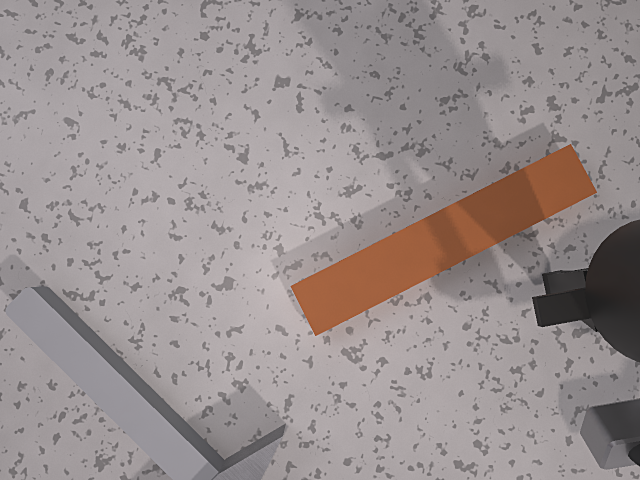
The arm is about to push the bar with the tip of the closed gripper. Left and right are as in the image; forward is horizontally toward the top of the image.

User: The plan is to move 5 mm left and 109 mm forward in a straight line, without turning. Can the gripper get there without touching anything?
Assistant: No.
